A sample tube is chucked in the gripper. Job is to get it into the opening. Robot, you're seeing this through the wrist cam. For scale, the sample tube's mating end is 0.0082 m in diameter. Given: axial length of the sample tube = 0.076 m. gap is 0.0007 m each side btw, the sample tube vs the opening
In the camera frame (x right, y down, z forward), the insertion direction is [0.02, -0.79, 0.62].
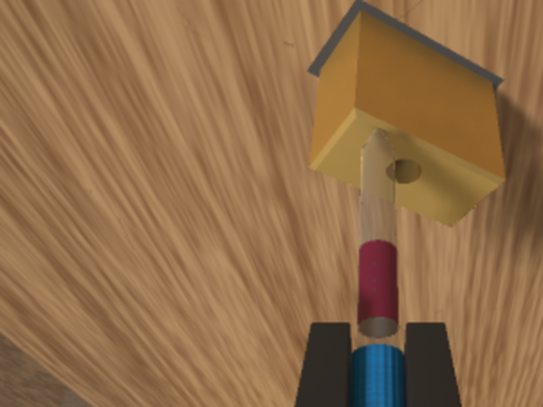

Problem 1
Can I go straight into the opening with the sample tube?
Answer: No. Shift the sample tube 6.8 mm right and 14.5 mm farther from the camera. Then guide it straight in.
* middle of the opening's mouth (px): (404, 171)
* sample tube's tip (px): (378, 131)
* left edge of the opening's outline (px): (386, 171)
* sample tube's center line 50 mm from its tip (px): (378, 300)
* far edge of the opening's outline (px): (403, 183)
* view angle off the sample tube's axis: 43°
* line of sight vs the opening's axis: 46°
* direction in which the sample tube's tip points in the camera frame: [0.00, -0.79, 0.62]
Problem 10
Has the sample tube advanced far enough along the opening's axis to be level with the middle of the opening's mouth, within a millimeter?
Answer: yes
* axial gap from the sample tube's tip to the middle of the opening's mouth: 0.2 mm
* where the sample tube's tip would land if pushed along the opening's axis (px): (378, 131)
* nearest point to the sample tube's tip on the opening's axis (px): (404, 172)
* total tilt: 1°
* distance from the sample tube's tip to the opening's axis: 16.1 mm
